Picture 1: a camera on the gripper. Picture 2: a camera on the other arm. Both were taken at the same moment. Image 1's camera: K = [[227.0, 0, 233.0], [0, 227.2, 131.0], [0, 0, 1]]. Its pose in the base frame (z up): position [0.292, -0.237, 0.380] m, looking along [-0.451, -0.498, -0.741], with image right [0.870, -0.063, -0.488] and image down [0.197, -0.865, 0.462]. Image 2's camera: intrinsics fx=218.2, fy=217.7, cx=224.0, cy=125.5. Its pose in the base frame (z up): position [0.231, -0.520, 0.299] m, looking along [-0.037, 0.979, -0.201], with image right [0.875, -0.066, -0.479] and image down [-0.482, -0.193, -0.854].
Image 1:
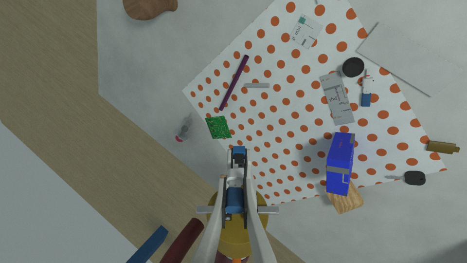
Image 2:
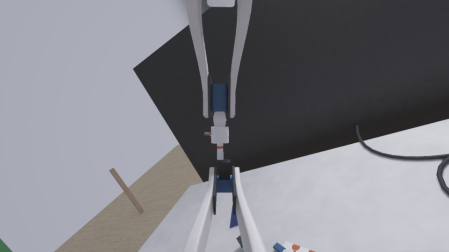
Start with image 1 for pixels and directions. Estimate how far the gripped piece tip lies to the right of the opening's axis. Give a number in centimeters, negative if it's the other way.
-0.31
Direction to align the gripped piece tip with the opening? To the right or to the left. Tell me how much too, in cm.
Right, 0.31 cm
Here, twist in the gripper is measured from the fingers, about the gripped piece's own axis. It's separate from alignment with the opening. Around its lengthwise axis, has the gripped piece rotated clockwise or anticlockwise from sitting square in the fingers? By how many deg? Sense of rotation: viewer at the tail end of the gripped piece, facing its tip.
Can't tell exactly from this view: probably between 42° clockwise and 17° anticlockwise. A closer look or another angle would help.
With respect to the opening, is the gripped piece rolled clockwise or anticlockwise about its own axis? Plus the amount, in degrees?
Can't tell exactly from this view: somewhere between 31° clockwise and 28° anticlockwise. A closer look or another angle would help.
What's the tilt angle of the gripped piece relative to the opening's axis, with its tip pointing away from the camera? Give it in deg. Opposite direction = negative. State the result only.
9
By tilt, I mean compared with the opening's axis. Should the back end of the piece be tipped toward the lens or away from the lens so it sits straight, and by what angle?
Away from the lens, 9°
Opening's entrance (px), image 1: [239, 165]
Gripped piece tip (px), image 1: [235, 164]
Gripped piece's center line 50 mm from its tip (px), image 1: [234, 202]
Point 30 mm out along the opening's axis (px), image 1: [239, 190]
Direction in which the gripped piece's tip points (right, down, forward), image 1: [0.02, -0.38, 0.92]
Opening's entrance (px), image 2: [224, 161]
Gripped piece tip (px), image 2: [220, 159]
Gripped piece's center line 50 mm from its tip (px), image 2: [219, 93]
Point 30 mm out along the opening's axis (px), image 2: [224, 122]
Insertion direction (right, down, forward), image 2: [0.00, 0.98, 0.22]
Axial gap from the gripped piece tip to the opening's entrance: 0.05 cm
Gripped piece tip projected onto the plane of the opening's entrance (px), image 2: [220, 160]
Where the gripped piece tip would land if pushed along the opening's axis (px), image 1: [235, 164]
